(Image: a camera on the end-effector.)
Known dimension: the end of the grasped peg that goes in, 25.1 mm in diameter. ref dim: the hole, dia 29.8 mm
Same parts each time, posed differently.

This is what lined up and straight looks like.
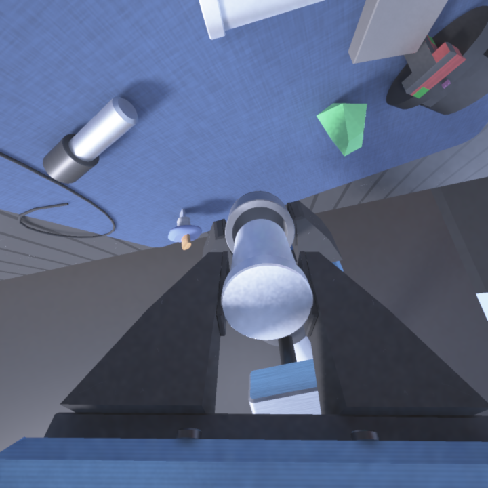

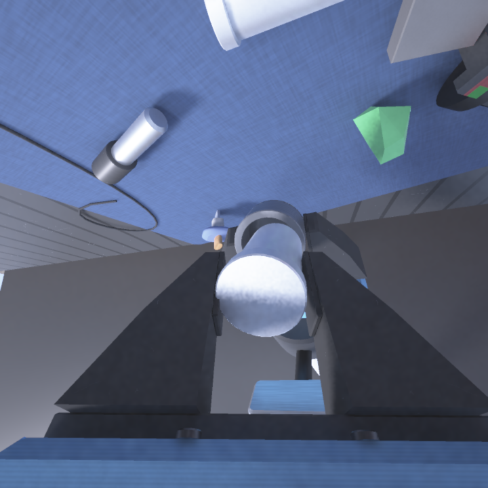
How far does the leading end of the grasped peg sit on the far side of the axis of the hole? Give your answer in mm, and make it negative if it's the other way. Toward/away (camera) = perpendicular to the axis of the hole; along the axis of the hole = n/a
-2.9
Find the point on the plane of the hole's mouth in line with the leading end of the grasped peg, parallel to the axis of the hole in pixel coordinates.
[277, 242]

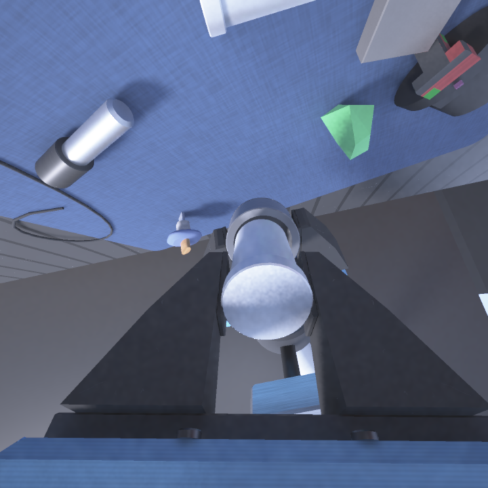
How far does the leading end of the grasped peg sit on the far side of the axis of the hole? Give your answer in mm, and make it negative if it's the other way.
-2.0
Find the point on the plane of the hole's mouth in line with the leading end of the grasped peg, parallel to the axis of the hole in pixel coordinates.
[260, 240]

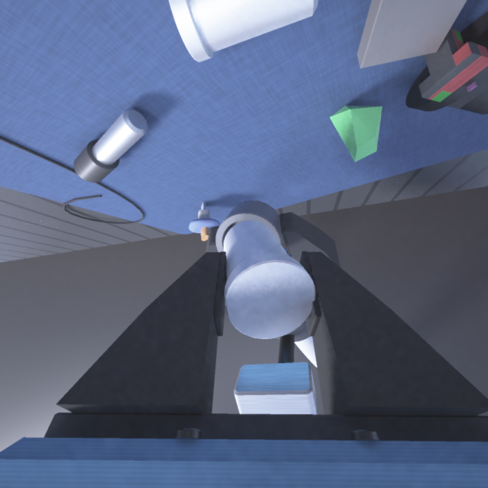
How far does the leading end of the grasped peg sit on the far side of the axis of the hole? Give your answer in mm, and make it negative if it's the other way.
-8.7
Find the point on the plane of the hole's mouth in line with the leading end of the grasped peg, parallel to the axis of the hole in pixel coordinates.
[253, 231]
